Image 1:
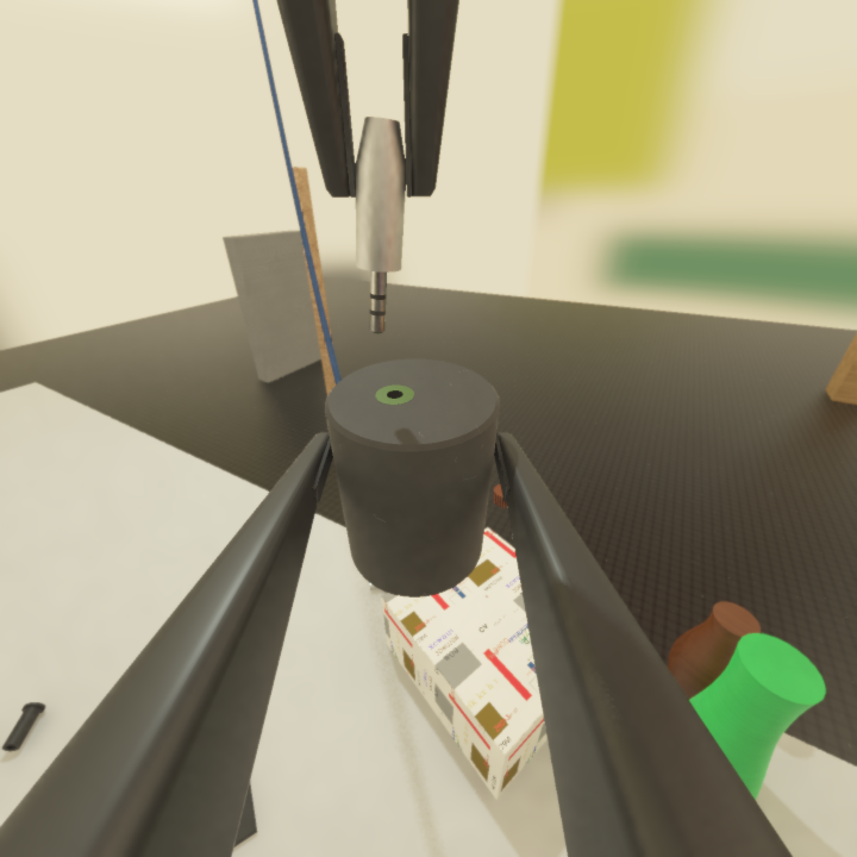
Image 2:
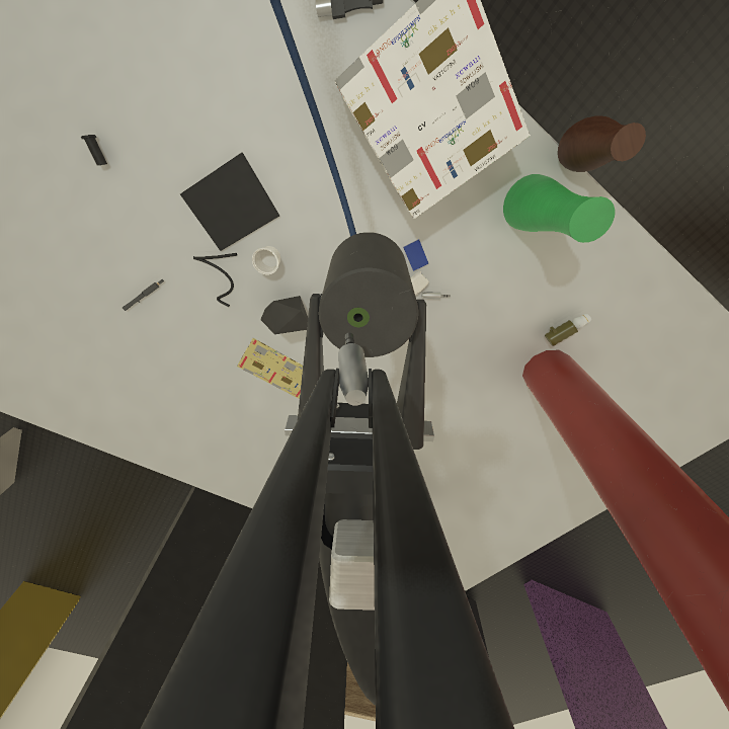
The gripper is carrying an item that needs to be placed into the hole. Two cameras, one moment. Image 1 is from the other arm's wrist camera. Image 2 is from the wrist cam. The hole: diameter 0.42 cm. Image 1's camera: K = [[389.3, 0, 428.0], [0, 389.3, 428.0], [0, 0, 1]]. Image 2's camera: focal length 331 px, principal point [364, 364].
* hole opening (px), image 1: [394, 394]
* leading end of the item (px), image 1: [377, 331]
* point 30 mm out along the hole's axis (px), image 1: [387, 270]
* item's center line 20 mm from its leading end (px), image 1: [379, 235]
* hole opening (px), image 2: [358, 317]
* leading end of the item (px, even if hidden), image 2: [349, 335]
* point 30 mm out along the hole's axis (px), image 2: [356, 356]
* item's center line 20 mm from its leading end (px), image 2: [352, 363]
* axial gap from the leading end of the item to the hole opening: 16 mm
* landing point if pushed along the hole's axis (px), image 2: [350, 316]
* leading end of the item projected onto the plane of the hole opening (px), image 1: [382, 393]
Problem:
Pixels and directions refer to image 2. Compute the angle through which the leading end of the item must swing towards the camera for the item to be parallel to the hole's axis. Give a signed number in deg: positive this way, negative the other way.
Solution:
3
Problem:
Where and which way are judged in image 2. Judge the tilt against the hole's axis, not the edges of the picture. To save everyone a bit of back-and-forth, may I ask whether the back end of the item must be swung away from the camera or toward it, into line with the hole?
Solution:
Away
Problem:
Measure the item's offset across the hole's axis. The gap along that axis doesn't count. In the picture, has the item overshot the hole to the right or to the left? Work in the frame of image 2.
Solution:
It has overshot to the left.
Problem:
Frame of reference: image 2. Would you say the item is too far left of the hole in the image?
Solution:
Yes
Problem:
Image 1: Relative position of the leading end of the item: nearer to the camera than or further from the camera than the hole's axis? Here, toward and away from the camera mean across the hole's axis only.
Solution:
further
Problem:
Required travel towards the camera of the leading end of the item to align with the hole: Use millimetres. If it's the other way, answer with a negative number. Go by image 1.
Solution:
1
